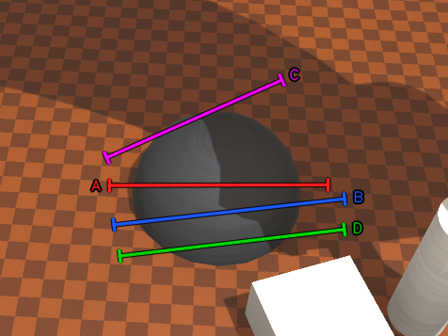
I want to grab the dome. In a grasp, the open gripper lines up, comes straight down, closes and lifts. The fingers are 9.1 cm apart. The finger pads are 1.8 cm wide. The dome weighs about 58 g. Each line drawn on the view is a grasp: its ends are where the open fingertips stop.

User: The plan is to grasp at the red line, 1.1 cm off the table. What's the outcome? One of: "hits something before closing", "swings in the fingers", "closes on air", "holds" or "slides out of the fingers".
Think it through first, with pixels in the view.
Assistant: Open fingertips: (109, 185) and (327, 184)
Way in: clear.
The fingers overlap it by 2.5 cm from their tips.
Width at the pads: 6.7 cm
Once gripped, the pads press on it about 20° from head-on.
Weight: about 58 g
Center of mass: (218, 175), 0.3 cm horizontally from the middle of where it's gripped
The pads can hold that.
Answer: holds
